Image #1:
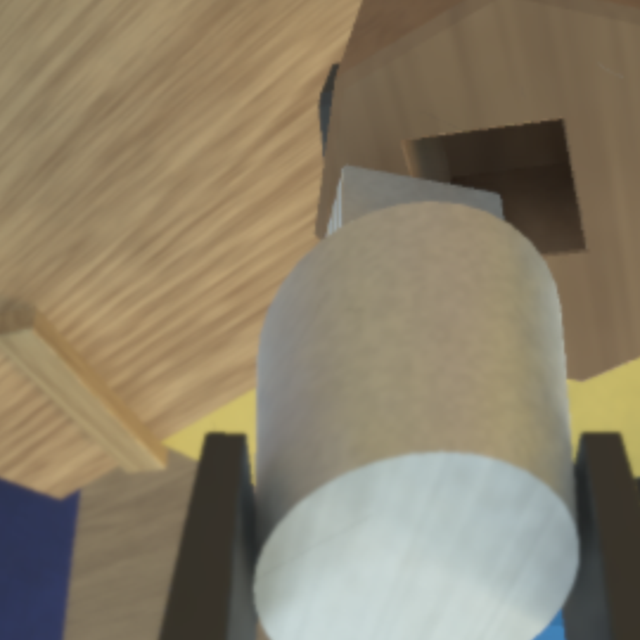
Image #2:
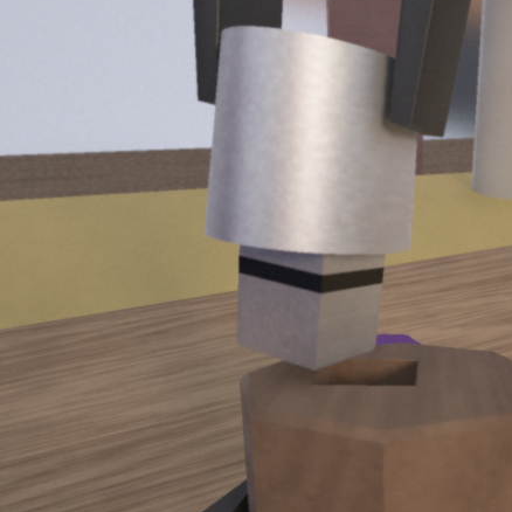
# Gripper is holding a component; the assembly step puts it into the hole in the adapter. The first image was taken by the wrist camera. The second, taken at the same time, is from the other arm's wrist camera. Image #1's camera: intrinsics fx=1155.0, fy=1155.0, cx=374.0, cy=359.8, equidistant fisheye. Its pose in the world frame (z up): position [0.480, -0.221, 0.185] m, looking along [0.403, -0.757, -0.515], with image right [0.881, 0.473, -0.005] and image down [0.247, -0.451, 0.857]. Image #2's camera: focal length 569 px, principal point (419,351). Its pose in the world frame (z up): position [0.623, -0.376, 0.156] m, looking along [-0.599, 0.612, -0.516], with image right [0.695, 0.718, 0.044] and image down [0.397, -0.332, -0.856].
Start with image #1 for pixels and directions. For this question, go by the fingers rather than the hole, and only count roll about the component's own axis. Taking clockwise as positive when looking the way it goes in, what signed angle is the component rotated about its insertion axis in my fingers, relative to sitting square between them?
13°
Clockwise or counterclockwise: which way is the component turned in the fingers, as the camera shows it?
clockwise
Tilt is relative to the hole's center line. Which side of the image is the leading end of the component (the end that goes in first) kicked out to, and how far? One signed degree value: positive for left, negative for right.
8°
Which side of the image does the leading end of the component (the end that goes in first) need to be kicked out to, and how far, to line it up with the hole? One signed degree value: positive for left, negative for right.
-8°
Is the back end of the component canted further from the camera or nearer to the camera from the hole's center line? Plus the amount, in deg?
1 deg further
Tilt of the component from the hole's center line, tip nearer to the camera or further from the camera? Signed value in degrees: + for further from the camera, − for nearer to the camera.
-1
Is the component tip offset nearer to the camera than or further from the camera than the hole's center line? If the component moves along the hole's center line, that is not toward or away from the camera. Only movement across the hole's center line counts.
further
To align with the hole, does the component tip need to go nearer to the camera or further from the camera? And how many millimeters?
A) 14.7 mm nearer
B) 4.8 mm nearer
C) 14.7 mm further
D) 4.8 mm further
B
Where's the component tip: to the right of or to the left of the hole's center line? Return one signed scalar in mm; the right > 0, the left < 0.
-11.0
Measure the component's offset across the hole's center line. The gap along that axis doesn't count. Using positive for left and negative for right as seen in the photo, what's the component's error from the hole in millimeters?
+11.0 mm
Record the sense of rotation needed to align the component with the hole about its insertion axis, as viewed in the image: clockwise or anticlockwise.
anticlockwise
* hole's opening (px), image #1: (497,197)
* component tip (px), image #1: (403,237)
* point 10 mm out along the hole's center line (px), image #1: (493,243)
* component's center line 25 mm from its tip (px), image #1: (407,377)
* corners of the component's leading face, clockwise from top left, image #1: (346,165), (494,192), (454,303), (317,279)
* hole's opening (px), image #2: (368,370)
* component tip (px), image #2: (307,348)
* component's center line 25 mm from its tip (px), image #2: (317,222)
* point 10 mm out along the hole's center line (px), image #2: (367,322)
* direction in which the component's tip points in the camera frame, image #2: [-0.13, 0.95, 0.29]
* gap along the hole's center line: 4.8 mm
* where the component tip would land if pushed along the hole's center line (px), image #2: (308,371)
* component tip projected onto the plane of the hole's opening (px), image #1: (407,215)
